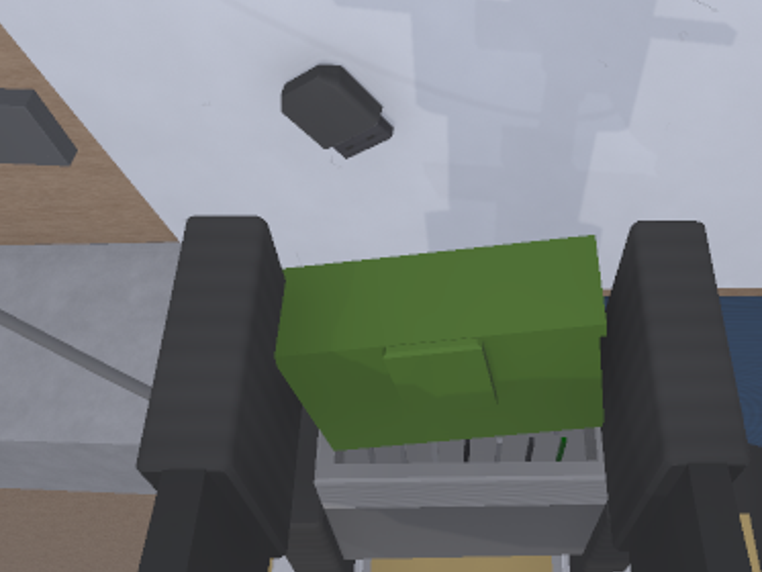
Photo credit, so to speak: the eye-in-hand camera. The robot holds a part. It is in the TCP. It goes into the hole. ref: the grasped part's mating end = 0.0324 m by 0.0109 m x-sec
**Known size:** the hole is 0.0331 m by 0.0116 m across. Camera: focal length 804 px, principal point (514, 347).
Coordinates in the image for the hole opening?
(467, 420)

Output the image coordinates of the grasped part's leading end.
(467, 400)

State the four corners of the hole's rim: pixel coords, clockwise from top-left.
(340, 381), (590, 381), (598, 461), (333, 464)

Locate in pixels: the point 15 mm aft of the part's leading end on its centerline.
(444, 330)

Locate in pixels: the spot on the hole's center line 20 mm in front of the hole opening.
(470, 339)

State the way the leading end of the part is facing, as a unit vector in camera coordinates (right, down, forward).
[0.12, 0.56, 0.82]

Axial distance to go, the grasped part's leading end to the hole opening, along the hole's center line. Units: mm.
6.0 mm

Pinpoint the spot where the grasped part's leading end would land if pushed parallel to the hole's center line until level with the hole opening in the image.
(466, 421)

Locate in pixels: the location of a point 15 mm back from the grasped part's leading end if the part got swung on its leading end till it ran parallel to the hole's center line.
(469, 335)

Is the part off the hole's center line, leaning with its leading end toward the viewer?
Yes

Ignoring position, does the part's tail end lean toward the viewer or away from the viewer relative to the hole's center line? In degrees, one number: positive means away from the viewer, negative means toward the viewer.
3

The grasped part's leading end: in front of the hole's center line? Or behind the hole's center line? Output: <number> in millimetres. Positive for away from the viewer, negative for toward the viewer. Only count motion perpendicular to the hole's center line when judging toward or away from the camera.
-0.2

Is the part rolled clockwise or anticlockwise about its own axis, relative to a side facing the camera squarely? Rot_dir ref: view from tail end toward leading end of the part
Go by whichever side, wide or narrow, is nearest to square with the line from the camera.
Clockwise

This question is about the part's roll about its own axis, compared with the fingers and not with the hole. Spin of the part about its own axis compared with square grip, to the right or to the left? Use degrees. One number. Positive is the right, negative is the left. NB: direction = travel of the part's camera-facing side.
0

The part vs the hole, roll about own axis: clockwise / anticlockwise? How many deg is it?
0°

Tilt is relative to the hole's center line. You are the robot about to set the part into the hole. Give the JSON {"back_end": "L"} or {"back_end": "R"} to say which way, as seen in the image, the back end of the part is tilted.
{"back_end": "L"}

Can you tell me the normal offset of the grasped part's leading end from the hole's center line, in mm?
0.2
